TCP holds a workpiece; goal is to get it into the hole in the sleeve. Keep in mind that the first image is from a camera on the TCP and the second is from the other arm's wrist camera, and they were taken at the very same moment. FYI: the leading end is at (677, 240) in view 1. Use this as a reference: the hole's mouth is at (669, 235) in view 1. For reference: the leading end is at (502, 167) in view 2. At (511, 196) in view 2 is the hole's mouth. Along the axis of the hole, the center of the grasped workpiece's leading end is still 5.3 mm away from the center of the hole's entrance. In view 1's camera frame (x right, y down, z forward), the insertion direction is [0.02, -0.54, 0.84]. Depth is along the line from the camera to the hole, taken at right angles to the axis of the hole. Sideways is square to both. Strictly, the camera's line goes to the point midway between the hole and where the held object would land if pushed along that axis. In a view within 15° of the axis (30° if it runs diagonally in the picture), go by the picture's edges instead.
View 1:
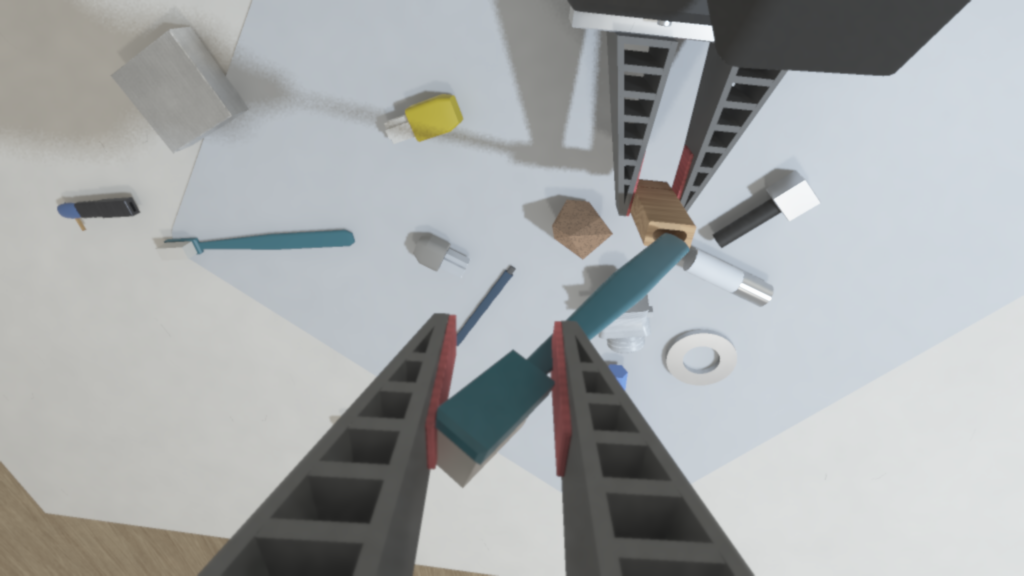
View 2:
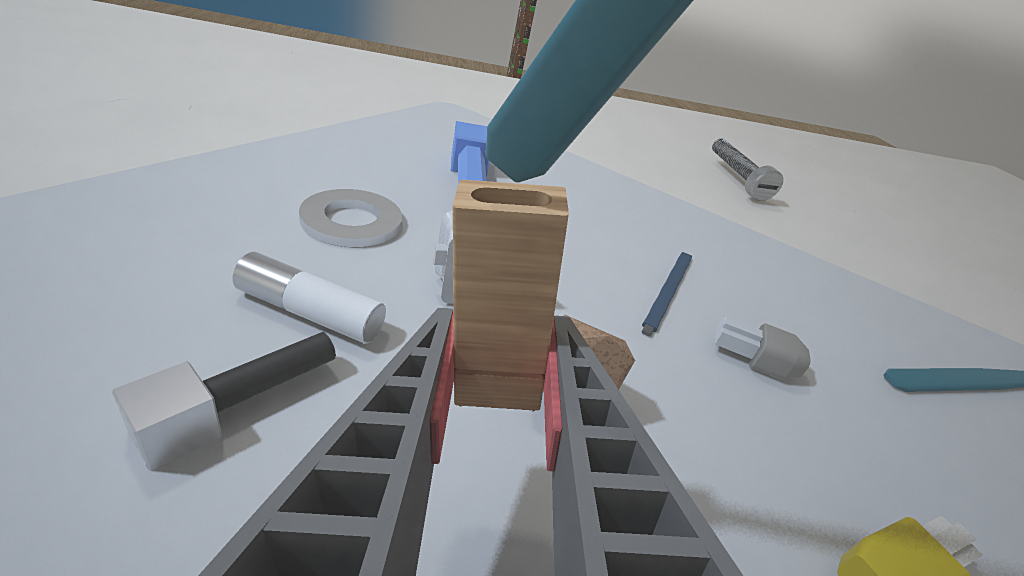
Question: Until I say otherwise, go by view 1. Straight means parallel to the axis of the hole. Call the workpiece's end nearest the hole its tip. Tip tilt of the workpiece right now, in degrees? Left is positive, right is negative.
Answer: -19°
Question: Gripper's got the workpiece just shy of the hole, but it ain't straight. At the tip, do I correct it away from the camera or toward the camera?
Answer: Toward
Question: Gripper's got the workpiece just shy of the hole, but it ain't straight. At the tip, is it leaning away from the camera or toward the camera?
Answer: Away
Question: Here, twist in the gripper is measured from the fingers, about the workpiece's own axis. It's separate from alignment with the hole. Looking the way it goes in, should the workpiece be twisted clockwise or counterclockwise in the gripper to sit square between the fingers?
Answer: It should be twisted counterclockwise in the gripper.
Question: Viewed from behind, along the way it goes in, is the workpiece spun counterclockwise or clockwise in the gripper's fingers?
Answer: clockwise
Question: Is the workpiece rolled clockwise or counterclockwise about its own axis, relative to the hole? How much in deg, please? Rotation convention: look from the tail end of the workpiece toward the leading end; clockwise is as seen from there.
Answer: Clockwise, 16°
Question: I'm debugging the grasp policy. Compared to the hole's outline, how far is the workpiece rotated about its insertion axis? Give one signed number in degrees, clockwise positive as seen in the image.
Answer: 16°
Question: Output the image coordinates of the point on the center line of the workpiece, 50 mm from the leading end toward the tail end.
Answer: (635, 278)
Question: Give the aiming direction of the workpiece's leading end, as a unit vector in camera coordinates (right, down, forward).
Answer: [0.52, -0.30, 0.80]
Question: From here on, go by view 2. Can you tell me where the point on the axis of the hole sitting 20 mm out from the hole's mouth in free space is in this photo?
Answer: (520, 70)
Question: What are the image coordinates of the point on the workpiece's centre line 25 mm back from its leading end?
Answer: (608, 31)
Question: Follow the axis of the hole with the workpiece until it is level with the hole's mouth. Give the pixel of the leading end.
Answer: (501, 197)
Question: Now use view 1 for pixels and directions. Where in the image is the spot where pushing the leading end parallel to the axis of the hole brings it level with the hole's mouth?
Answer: (674, 234)
